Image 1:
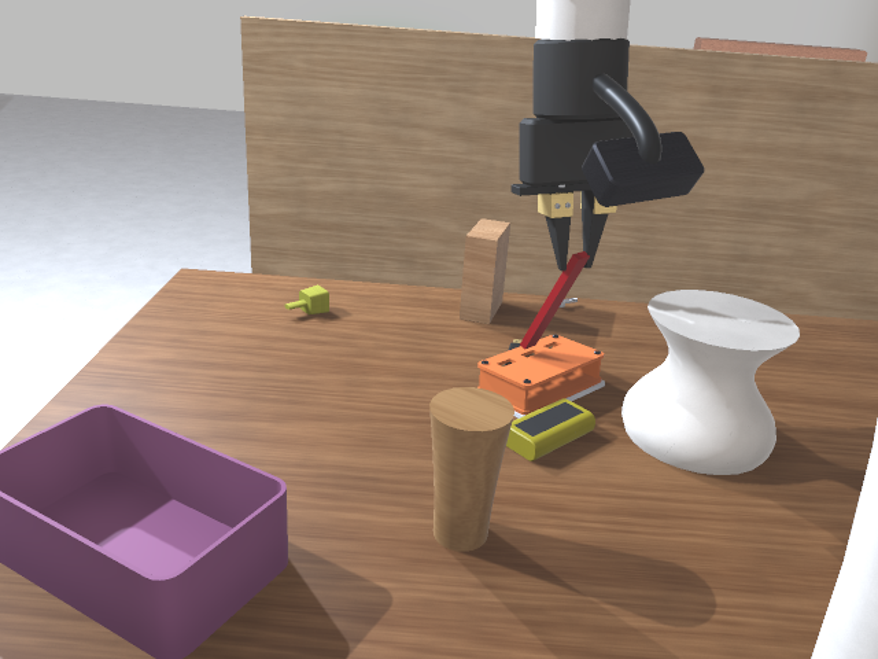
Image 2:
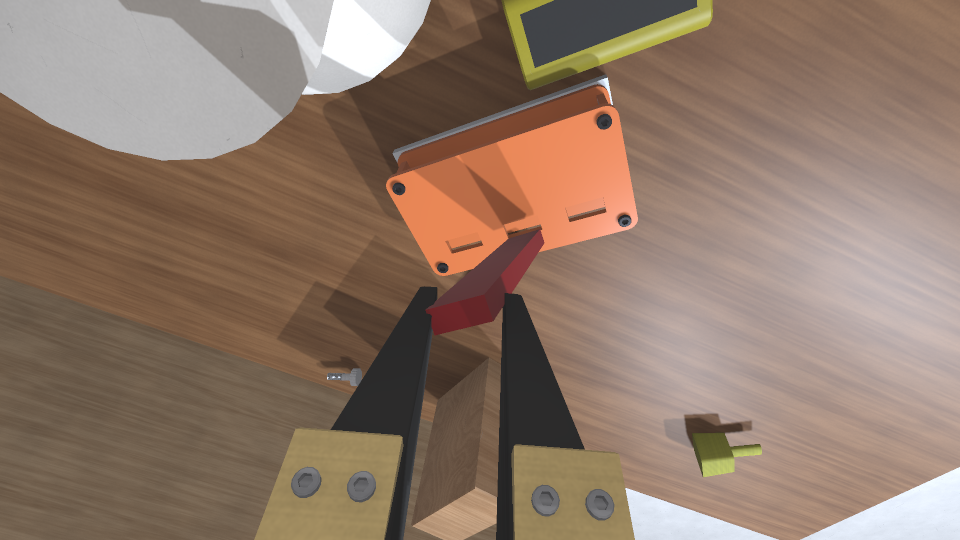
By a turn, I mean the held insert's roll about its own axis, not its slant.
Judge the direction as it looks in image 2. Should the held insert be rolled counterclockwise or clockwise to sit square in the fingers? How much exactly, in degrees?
clockwise, 24°
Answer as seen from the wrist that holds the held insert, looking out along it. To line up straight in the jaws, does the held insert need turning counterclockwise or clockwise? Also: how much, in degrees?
clockwise, 24°
